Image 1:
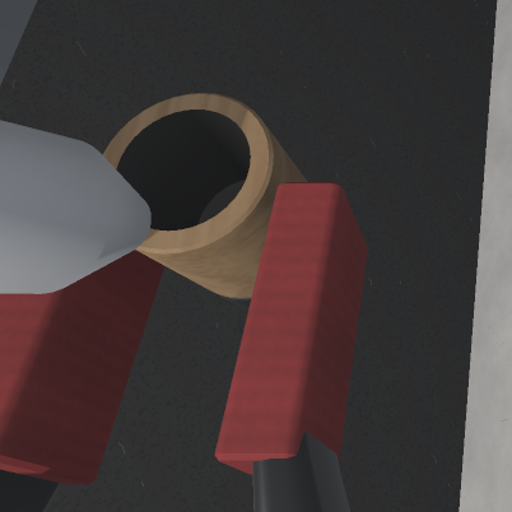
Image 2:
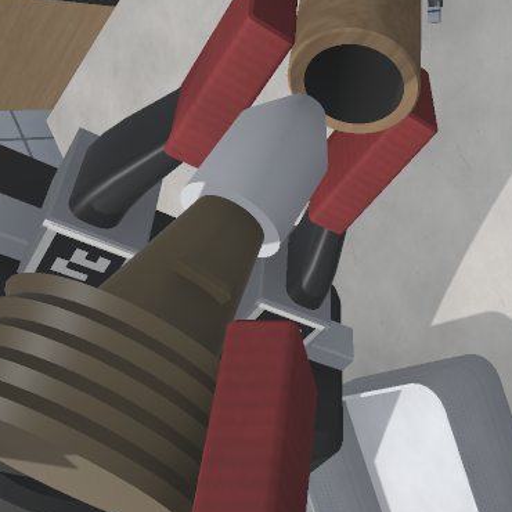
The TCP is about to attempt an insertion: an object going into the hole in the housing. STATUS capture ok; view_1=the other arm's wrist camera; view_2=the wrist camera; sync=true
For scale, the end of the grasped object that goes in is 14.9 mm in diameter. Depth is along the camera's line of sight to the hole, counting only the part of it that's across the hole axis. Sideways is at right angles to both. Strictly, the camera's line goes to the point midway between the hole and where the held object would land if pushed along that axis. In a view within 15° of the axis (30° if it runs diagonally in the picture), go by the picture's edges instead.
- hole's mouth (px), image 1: [183, 167]
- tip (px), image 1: [127, 223]
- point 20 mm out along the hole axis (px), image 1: [77, 74]
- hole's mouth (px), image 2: [354, 86]
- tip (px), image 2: [307, 110]
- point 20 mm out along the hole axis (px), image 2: [345, 183]
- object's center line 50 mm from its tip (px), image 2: [121, 380]
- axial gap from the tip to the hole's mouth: 2 mm
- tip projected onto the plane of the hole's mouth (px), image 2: [308, 103]
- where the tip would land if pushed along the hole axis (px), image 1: [134, 228]
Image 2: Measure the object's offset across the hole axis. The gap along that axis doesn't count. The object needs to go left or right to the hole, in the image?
Right
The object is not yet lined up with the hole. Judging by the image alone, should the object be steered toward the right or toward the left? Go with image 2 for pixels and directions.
Toward the right
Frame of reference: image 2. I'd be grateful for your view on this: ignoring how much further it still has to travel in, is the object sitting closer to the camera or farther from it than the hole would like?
farther
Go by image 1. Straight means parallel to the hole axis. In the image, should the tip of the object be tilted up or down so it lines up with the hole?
down
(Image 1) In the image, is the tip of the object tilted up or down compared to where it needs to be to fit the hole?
up
